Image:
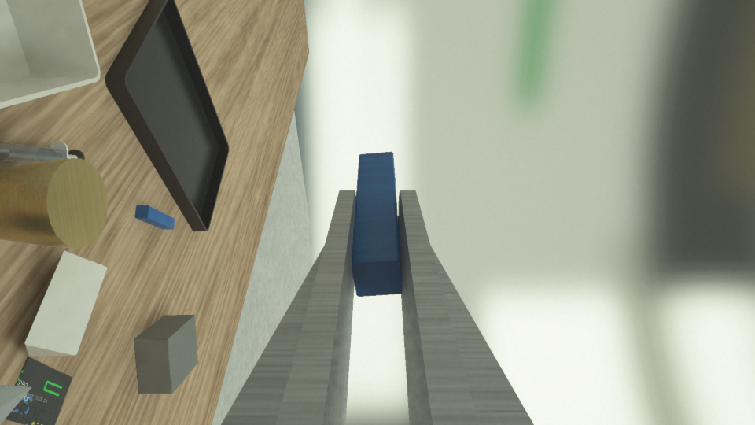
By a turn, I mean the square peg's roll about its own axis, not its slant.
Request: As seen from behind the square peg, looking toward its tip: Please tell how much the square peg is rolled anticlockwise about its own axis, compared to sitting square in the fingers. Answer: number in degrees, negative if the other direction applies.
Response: 5

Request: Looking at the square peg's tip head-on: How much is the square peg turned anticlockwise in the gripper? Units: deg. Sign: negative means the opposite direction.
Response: -5

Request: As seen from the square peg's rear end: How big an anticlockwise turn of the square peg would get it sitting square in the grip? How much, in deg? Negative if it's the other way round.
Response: -5

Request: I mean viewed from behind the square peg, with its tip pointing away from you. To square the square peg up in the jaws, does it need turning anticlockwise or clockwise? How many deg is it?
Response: 5° clockwise

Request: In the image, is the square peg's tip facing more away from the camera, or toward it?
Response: away
